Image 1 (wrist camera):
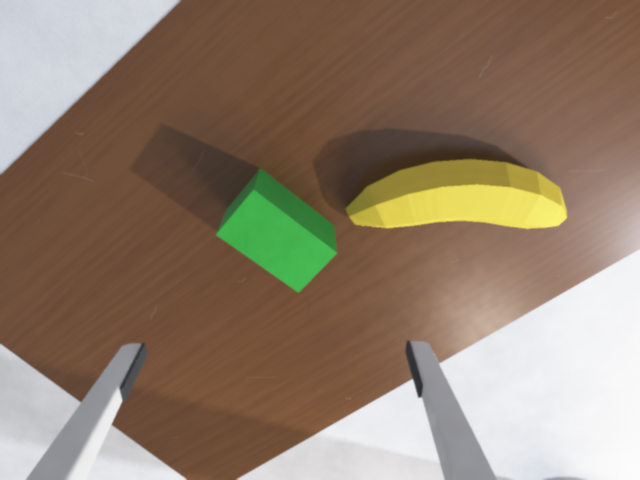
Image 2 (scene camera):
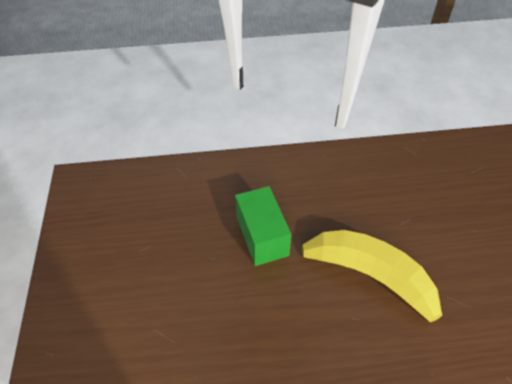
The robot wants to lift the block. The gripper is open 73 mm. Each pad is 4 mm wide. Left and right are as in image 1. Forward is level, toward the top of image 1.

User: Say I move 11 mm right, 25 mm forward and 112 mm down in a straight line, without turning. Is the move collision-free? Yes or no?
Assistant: Yes
